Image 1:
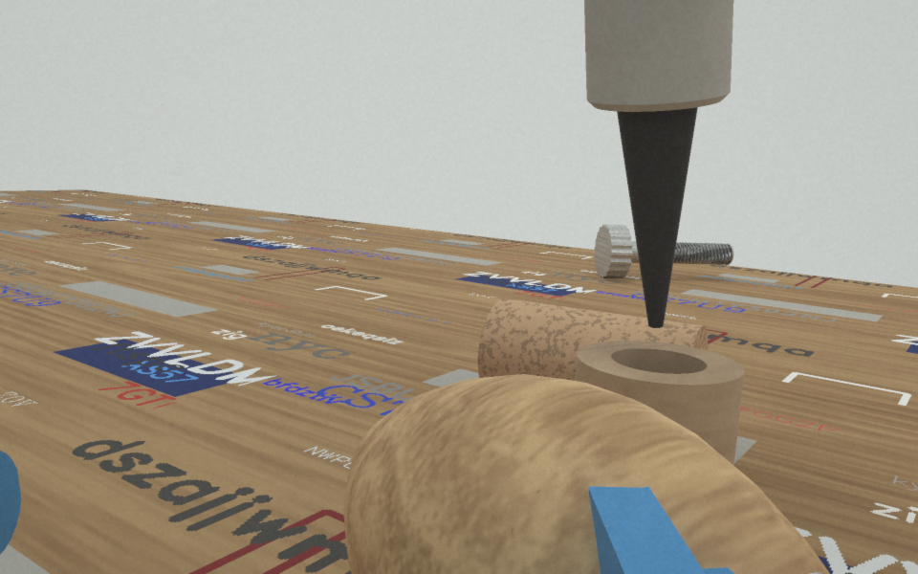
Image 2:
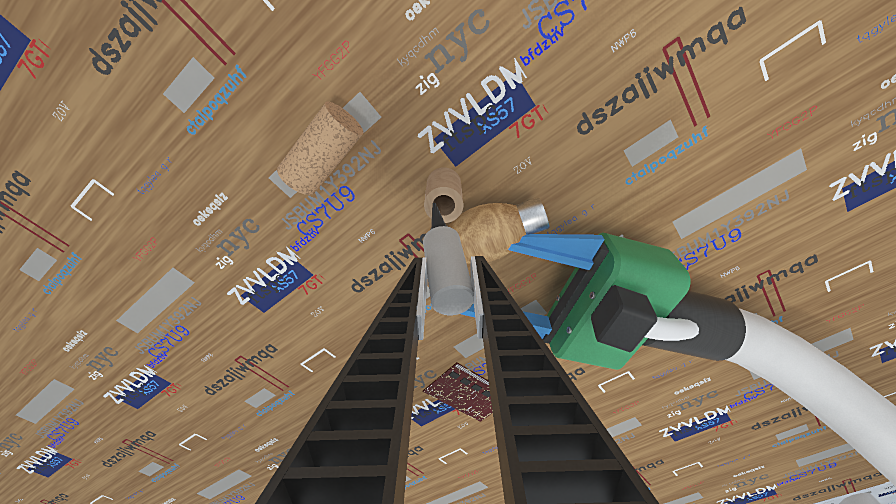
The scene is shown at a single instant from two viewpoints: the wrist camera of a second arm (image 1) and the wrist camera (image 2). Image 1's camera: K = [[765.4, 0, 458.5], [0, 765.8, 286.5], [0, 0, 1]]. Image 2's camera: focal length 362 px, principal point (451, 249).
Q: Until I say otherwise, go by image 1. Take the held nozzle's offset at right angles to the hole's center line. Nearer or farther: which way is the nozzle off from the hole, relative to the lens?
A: Farther
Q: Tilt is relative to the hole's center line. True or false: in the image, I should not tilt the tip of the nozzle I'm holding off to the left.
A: False
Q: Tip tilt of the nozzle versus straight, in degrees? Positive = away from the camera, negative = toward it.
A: +11°
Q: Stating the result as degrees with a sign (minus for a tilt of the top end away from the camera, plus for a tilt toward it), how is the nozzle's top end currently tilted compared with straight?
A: +11°
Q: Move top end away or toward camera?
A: away
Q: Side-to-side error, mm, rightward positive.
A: -1 mm
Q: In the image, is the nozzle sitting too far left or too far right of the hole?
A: Left
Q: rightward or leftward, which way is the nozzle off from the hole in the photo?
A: leftward
